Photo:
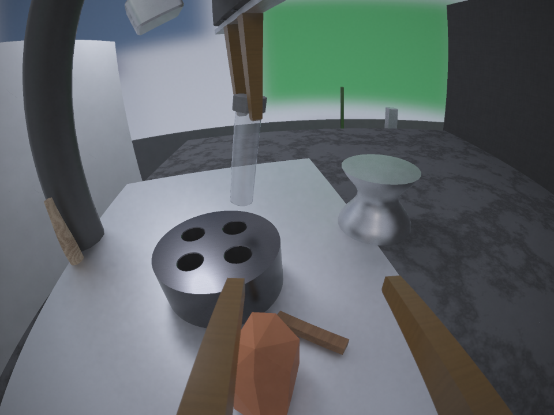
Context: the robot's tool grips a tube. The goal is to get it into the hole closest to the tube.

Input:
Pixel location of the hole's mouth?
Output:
(234, 227)
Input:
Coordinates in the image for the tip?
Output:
(241, 200)
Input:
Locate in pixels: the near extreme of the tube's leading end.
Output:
(242, 206)
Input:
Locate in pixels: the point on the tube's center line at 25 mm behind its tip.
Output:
(242, 178)
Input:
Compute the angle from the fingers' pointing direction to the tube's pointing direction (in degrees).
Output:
10
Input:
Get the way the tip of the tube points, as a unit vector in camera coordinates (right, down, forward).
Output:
[-0.13, 0.85, 0.51]
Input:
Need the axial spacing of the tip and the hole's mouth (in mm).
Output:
28.4
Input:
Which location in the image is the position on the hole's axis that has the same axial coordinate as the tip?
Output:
(230, 204)
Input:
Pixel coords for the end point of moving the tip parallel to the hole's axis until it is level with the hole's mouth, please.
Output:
(244, 223)
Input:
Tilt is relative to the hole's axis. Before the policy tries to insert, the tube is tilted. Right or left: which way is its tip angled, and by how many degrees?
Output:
Left, 11 degrees
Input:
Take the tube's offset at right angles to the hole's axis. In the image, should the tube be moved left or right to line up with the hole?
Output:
Left
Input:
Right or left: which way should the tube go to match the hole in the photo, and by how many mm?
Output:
Left, 11.6 mm
